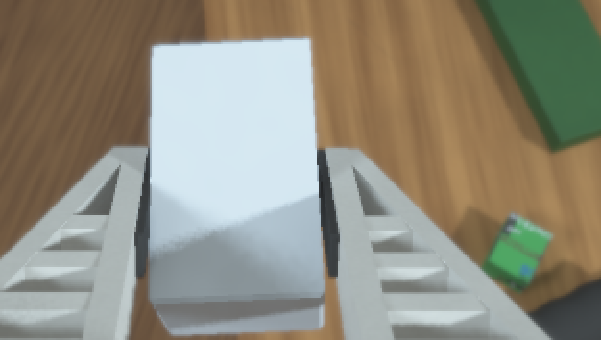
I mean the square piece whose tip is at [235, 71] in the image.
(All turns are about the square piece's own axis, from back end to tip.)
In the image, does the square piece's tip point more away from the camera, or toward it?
away
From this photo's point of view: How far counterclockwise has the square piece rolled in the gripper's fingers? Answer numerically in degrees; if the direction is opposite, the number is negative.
4
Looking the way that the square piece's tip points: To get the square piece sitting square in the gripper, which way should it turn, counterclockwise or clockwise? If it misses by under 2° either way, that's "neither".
clockwise
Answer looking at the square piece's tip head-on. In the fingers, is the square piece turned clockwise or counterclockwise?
clockwise
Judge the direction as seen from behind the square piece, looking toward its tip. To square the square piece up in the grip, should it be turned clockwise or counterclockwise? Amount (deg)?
4° clockwise
